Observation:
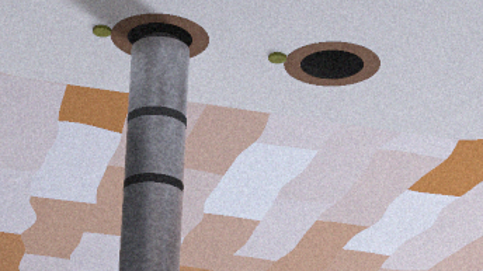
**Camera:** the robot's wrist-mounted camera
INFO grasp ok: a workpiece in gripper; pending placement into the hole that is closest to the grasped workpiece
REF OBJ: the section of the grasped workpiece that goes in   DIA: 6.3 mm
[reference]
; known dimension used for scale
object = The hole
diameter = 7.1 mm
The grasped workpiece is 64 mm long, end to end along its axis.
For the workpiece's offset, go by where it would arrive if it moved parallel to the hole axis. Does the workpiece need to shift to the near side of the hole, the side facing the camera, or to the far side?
near
